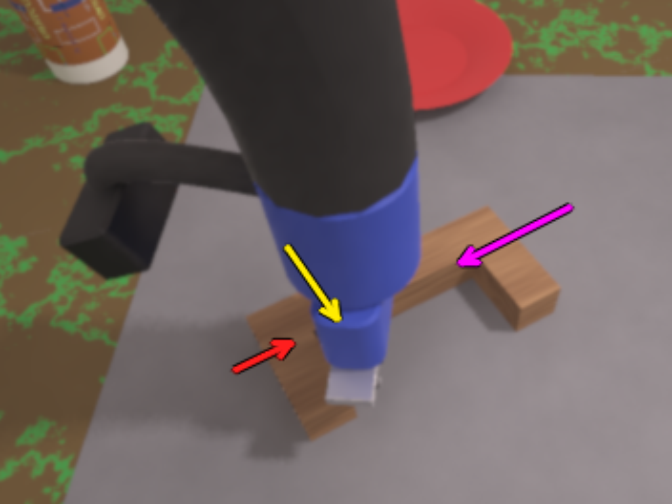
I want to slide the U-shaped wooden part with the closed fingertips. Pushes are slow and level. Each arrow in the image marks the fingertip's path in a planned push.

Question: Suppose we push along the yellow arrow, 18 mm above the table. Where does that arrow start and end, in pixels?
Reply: From (287, 247) to (337, 318)

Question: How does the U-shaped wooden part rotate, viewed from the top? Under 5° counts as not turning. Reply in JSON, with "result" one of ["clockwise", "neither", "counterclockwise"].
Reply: {"result": "counterclockwise"}
